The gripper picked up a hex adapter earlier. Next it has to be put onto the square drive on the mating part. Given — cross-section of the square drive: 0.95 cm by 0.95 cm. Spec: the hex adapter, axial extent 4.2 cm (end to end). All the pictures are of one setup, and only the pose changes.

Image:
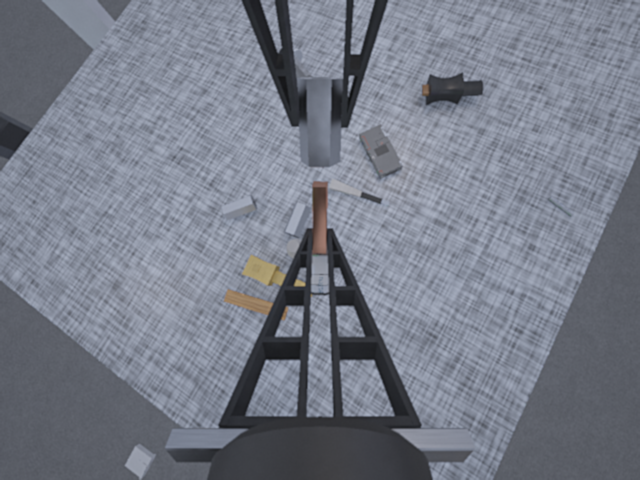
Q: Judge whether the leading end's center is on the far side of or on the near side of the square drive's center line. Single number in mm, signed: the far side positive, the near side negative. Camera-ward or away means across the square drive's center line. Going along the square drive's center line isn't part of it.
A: 0.0

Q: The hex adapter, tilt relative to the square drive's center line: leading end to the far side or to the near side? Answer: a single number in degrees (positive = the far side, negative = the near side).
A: 0

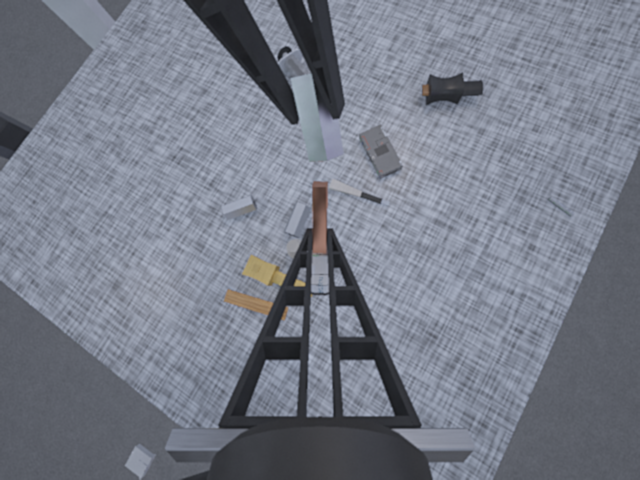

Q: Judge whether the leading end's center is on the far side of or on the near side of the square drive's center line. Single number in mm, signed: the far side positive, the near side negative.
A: 3.8

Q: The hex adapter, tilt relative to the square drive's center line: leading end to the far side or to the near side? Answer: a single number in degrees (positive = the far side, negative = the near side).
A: -1

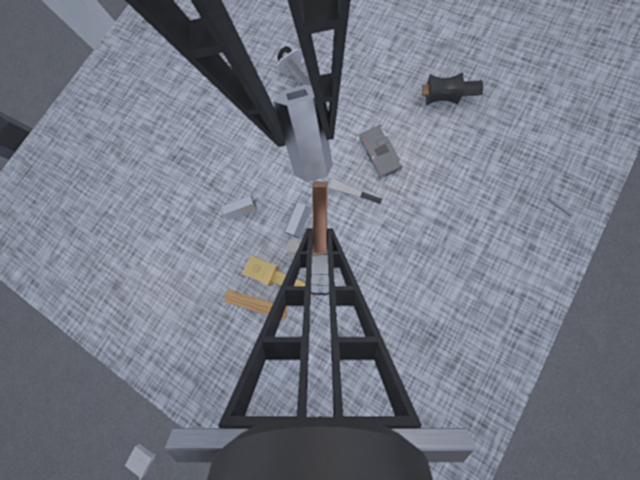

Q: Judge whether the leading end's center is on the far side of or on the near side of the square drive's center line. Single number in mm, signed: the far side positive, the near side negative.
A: -2.7

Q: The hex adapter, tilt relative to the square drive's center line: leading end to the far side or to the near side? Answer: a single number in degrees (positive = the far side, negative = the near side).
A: 14

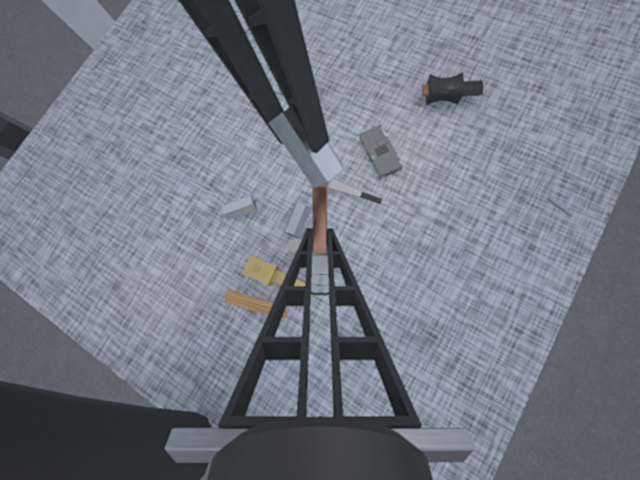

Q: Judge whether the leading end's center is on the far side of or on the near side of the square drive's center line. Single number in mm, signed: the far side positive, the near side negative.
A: -1.5

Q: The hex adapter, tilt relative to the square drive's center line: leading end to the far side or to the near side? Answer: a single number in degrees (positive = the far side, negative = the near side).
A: -3

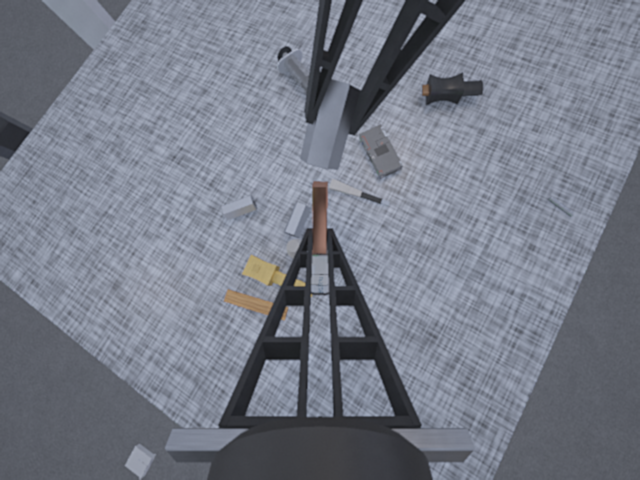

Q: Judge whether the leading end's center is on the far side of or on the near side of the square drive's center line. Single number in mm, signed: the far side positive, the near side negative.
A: -1.5

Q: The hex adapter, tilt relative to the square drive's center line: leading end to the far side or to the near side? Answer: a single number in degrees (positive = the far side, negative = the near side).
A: -9

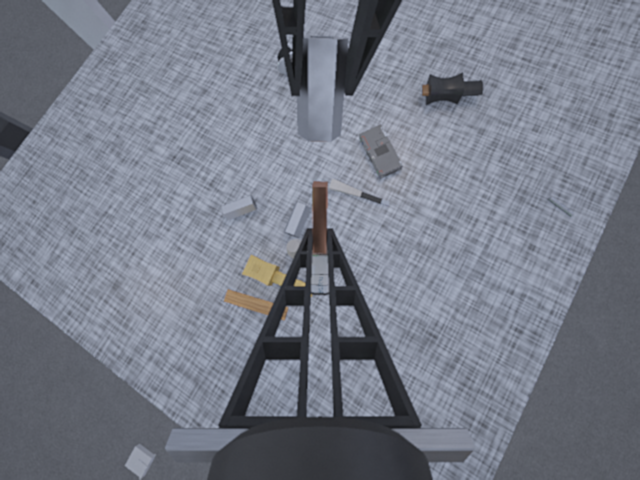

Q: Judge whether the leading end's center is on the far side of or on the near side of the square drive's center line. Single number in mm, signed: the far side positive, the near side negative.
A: -4.9

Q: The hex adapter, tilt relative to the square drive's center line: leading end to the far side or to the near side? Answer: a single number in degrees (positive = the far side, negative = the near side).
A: 7

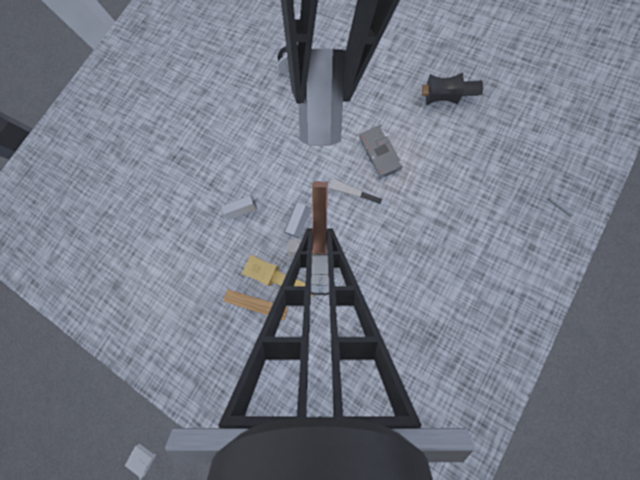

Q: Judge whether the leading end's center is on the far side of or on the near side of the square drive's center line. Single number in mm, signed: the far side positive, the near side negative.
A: -0.1

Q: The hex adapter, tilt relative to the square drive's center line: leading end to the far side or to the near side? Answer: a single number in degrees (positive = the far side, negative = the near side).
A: 0

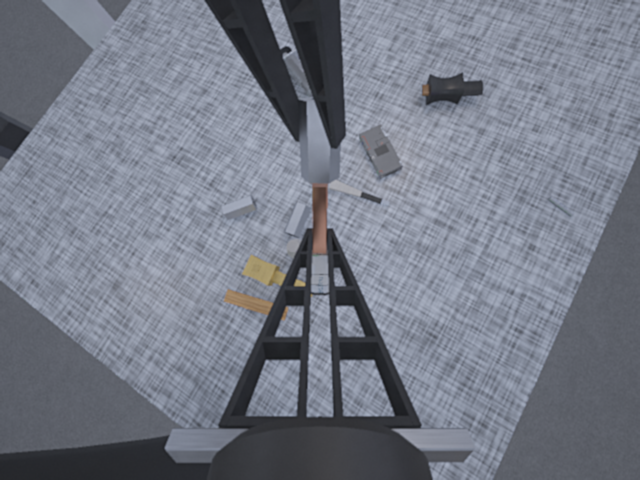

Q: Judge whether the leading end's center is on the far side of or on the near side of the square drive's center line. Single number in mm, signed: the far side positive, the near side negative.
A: -0.1

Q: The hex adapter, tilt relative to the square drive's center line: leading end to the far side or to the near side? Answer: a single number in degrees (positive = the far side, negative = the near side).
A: 0
